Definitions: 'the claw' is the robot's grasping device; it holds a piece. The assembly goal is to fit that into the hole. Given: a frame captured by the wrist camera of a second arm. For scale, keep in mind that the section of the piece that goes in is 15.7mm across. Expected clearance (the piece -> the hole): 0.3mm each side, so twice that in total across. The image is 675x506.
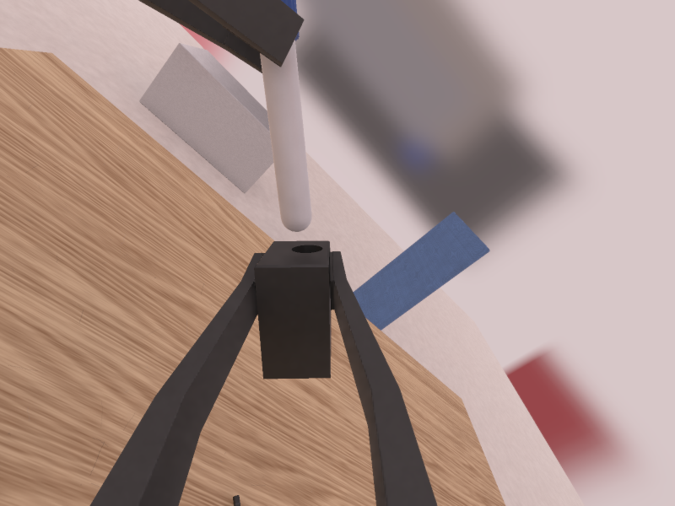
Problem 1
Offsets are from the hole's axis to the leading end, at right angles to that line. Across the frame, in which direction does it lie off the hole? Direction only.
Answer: left
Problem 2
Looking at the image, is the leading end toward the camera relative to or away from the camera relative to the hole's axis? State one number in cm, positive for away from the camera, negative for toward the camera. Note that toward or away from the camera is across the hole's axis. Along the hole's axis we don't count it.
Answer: -0.1
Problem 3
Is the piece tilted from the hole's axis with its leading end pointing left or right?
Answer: right
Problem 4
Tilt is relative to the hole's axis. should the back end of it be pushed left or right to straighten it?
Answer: right
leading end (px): [298, 231]
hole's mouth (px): [307, 248]
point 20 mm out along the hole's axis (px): [305, 211]
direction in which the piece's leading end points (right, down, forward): [0.07, 0.95, 0.32]
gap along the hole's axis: 1.0 cm
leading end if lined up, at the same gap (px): [306, 230]
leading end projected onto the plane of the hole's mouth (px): [298, 249]
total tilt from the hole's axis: 4°
